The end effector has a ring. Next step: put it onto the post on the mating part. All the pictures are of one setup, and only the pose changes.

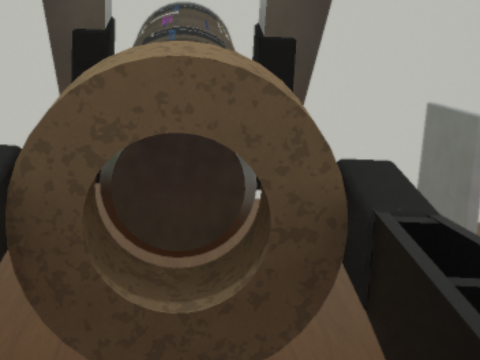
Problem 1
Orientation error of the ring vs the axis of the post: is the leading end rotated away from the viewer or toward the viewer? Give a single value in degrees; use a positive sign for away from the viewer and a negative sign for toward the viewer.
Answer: 0
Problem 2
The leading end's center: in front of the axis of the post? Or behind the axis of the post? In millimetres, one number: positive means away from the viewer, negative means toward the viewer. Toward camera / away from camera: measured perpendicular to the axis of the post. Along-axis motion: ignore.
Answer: 0.0
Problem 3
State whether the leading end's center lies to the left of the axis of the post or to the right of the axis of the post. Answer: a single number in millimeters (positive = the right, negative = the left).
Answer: 0.0
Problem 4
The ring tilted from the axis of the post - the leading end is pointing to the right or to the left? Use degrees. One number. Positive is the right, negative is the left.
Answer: 0
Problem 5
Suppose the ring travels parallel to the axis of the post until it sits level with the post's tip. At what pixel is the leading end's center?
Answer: (178, 187)
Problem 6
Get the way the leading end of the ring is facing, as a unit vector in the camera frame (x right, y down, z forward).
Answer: [0.00, -0.14, 0.99]

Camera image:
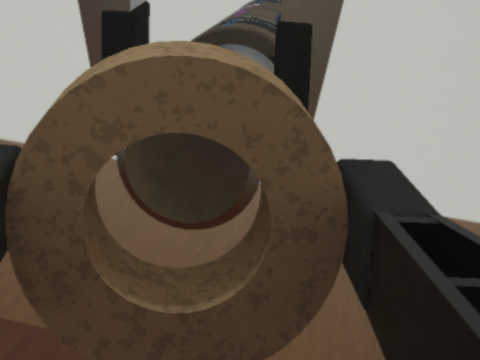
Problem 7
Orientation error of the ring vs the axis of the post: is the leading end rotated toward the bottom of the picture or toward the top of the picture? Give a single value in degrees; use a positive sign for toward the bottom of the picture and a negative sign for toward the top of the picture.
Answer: 0
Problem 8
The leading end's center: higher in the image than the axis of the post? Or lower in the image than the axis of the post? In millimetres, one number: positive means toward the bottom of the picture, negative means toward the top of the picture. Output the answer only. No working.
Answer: 2.2
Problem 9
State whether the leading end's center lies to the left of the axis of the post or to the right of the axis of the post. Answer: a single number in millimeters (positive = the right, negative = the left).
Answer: 0.4
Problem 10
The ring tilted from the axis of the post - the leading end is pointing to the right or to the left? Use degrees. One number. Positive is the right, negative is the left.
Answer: -12
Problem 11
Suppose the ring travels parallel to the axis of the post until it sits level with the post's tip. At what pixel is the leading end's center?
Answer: (187, 174)
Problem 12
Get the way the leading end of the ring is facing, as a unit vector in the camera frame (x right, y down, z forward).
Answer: [0.00, -0.14, 0.99]
